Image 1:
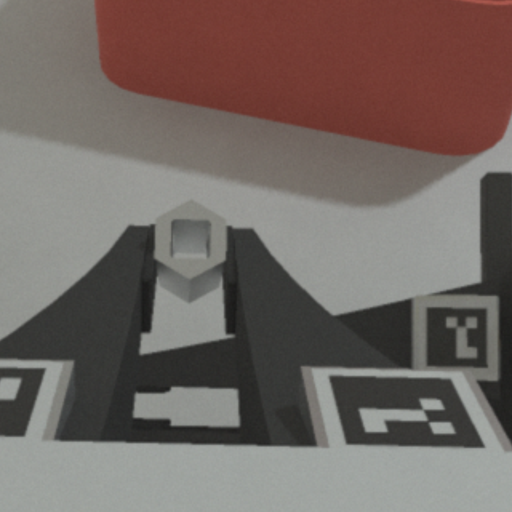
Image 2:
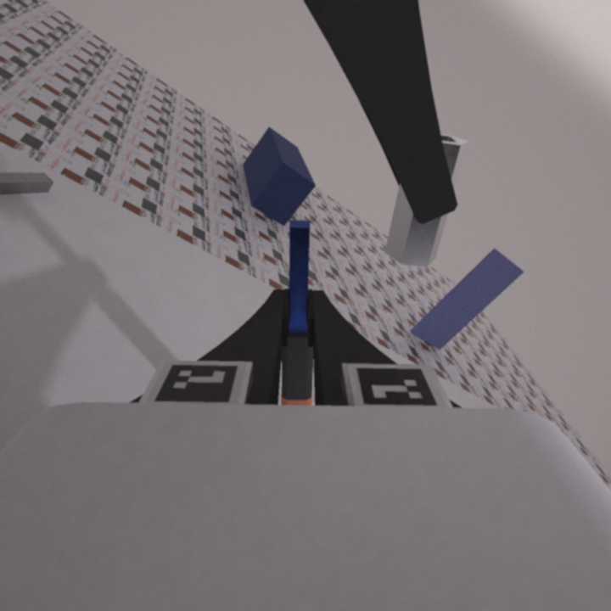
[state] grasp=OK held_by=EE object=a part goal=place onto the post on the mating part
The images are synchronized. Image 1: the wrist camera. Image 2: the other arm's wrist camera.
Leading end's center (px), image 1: (189, 269)
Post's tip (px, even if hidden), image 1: (64, 415)
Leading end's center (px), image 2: (409, 256)
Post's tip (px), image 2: (299, 223)
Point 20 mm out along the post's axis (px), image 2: (301, 159)
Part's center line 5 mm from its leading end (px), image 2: (414, 239)
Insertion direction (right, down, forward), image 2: [-0.02, 0.86, 0.50]
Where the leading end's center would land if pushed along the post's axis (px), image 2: (409, 259)
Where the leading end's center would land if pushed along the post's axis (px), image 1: (189, 270)

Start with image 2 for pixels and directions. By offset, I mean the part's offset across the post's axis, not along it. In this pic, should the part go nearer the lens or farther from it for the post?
Farther

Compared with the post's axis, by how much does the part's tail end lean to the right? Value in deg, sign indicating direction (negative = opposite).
+6

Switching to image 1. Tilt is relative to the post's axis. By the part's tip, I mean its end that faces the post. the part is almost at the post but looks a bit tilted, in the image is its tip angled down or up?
its tip is angled down.

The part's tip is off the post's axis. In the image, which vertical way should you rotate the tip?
Up
